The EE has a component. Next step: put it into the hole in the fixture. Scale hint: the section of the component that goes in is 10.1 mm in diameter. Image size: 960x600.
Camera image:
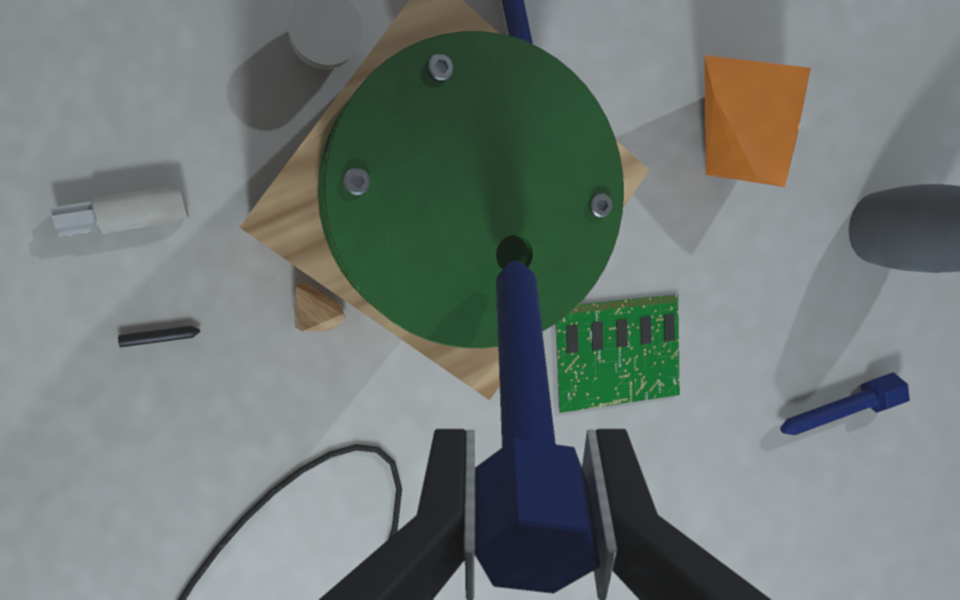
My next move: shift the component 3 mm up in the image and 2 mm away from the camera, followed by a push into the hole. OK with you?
Not yet. Tilt the component's rear end 33° up in the image and 11° away from the camera, pivoting on its tip. Then make that move, and guide it straight in.

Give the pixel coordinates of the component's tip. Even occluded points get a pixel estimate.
(515, 268)

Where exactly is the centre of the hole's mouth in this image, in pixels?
(514, 254)

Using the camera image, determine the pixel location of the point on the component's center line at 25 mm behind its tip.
(519, 331)

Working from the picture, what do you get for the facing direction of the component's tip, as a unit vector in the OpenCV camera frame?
[0.00, -0.60, 0.80]

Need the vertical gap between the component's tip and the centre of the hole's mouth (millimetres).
7

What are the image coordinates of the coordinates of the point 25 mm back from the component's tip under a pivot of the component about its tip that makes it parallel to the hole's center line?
(554, 276)

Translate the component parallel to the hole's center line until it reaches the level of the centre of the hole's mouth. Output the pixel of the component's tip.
(506, 266)
